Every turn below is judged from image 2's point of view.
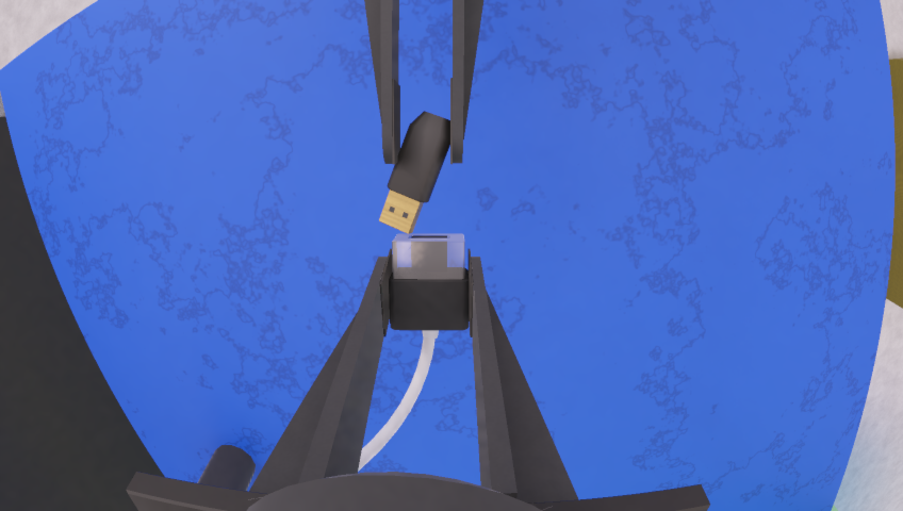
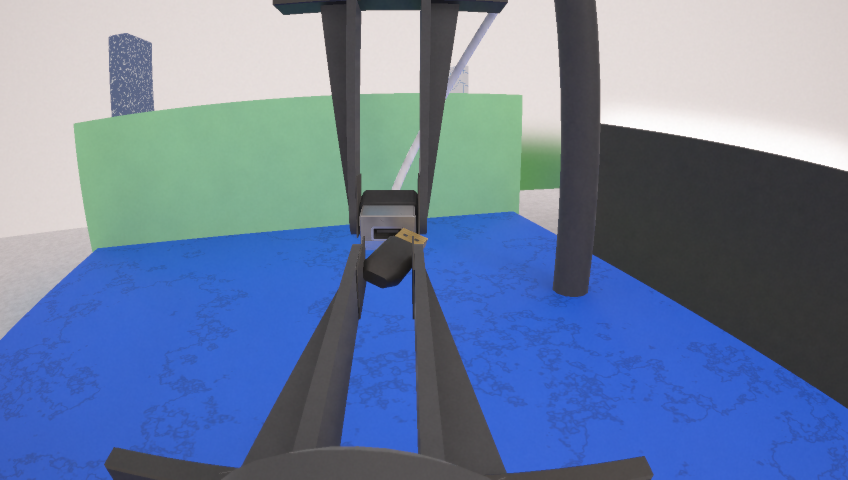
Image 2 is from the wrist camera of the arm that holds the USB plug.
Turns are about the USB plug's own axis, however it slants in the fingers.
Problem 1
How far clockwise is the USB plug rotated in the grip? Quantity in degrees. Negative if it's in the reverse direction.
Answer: 16
